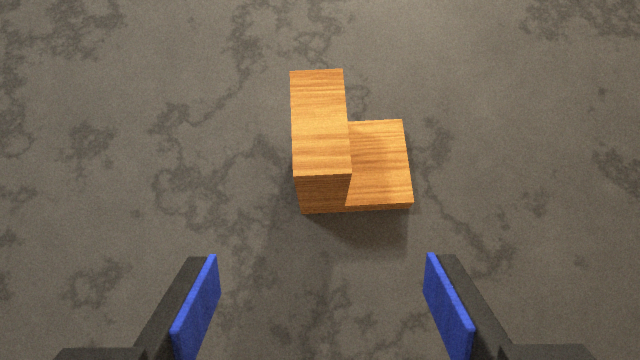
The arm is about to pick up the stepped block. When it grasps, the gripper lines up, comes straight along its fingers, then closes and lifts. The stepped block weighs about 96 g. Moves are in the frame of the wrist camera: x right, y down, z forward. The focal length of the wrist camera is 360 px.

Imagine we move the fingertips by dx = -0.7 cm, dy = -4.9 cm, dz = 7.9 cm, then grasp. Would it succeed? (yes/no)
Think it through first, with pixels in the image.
Open fingertips: (248, 143) and (368, 142)
Their height above the table: 5.9 cm
Way in: clear.
The fingers overlap it by 2.5 cm from their tips.
Width at the pads: 2.8 cm
Once gripped, the pads press on it head-on.
Weight: about 96 g
Center of mass: (333, 153)
The pads can hold that.
Answer: yes

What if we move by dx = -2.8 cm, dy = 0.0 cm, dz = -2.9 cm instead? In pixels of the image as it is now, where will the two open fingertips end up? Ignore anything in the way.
(67, 305) and (341, 303)

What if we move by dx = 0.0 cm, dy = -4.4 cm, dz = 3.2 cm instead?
(241, 144) and (400, 143)

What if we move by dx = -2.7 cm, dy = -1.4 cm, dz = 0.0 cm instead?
(133, 227) and (337, 225)
